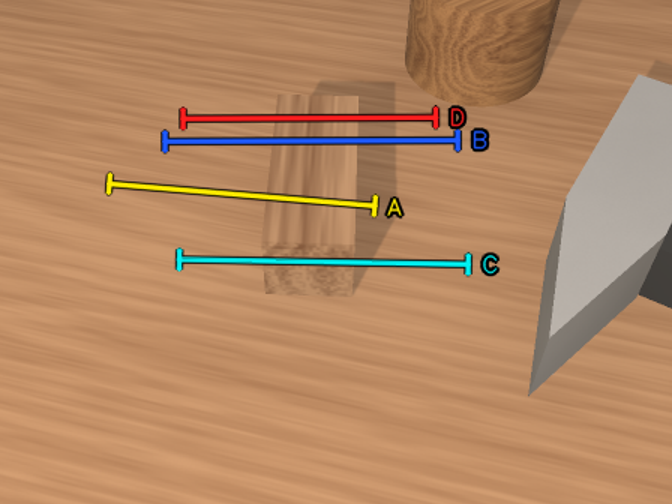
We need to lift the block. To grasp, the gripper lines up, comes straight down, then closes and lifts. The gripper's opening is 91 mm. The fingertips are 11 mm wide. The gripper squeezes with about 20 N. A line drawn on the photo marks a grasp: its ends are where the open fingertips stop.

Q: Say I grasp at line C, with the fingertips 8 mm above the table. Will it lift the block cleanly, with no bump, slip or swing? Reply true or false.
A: true
